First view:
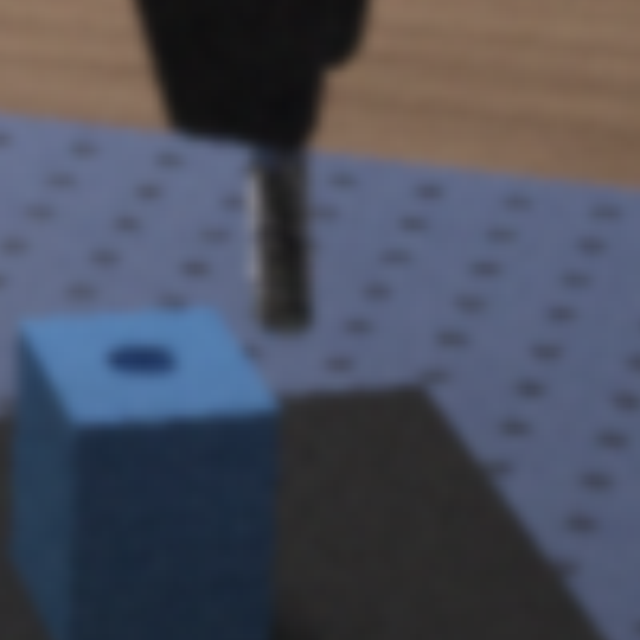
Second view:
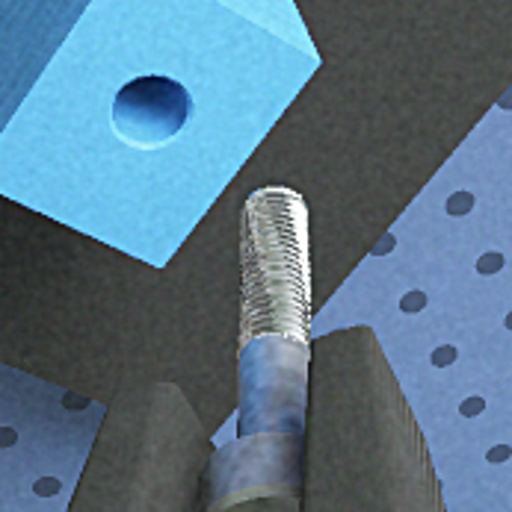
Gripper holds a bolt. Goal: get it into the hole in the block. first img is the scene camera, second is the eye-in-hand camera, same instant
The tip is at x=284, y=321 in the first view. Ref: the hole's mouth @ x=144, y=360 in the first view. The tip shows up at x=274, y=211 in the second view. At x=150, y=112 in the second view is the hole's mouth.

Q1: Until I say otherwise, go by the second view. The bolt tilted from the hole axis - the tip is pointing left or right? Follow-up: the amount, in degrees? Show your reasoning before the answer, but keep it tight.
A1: Tip at x=274, y=211
30 mm back along its center line: x=275, y=454
If it were straight, that would be at x=353, y=429
The difference has a component of 81.9 px left
At about 13.25 px/mm, that's 81.9 / 13.25 = 6.2 mm
Its back end leans asin(6.2 / 30) = 12° that way, so its tip points right
Answer: 12 degrees right
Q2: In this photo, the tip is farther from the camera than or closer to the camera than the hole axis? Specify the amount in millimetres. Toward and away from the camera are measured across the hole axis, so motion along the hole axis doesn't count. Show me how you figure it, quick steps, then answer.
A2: The second view: tip at x=274, y=211, hole at x=150, y=112
The first view: tip at x=284, y=321, hole at x=144, y=360
Let g be the gap along the axis, d the offset away from the second view's camera, and s the offset to the right in the second view
s ≈ 7.8 mm
In the second view it looks 11.3 mm out along the axis: 0.51 g + 0.86 d - 0.05 s = 11.3
In the first view it looks 4.2 mm out along the axis: 0.92 g - 0.17 d + 0.36 s = 4.2
Solving: g = 3.6 mm, d = 11.4 mm
Answer: 11.4 mm farther
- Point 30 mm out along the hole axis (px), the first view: x=155, y=72
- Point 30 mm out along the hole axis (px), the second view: x=207, y=320
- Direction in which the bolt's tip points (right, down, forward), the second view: [-0.01, -0.68, 0.73]
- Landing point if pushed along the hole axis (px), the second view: x=267, y=189
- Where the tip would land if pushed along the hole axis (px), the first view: x=282, y=356
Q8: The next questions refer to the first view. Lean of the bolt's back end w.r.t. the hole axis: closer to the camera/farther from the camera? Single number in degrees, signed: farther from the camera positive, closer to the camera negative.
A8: -11
